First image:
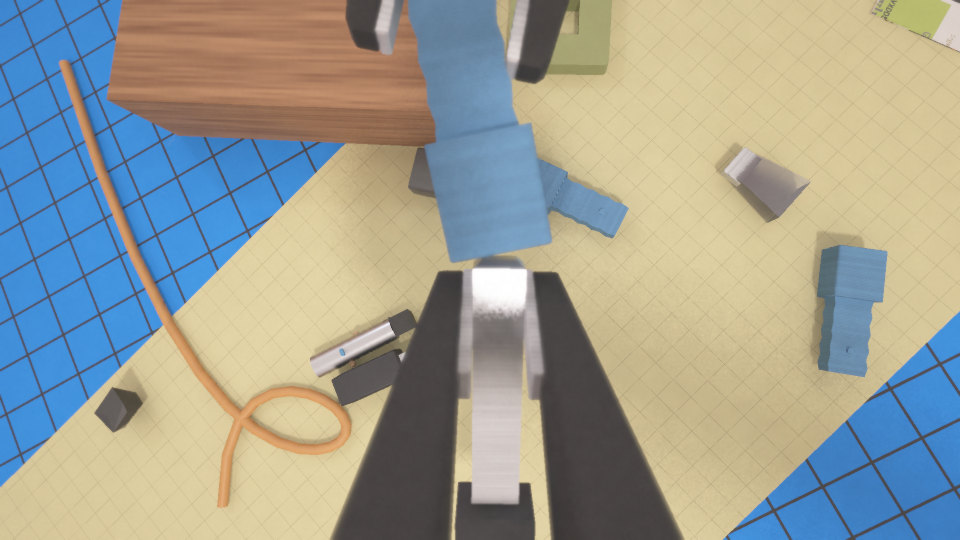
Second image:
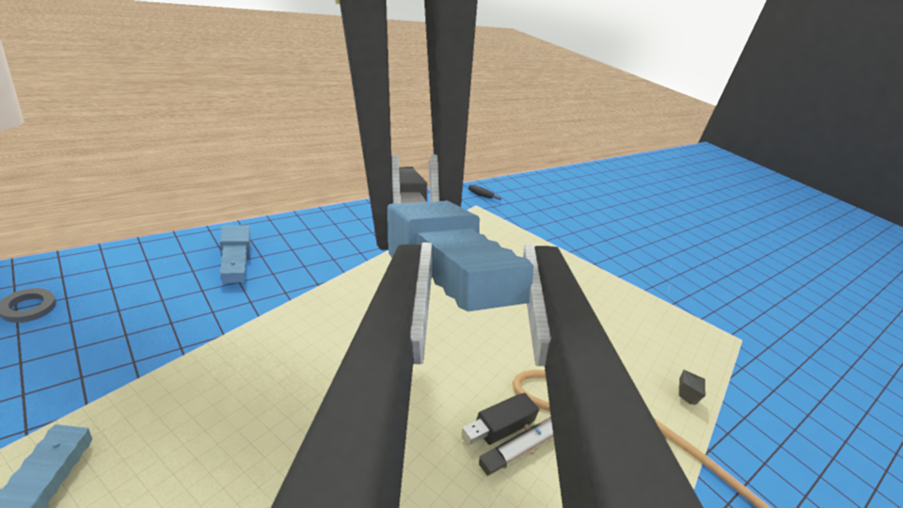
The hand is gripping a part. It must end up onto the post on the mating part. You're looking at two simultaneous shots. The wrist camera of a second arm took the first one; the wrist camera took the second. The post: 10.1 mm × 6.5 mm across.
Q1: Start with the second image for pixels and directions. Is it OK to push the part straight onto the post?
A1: Not yet. Swing the part's rear end 12° to the left, pivoting on its leading end. Then guide it straight on.
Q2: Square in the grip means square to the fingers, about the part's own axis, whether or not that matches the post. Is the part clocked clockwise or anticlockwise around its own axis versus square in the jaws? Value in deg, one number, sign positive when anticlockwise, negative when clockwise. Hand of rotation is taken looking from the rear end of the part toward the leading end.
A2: -1
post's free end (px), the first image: (499, 257)
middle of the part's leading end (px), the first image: (500, 246)
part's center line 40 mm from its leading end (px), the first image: (457, 30)
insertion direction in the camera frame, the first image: [-0.01, 0.97, 0.25]
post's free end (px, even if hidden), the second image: (419, 227)
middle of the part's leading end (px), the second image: (419, 228)
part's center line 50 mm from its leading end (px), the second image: (493, 282)
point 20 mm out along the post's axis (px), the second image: (426, 242)
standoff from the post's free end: 2.3 mm
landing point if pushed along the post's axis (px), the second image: (418, 226)
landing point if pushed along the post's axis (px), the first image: (500, 257)
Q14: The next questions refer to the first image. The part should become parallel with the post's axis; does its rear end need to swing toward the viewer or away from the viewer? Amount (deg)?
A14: toward, 1°
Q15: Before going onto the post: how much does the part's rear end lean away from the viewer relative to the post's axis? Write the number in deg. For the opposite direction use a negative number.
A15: +1
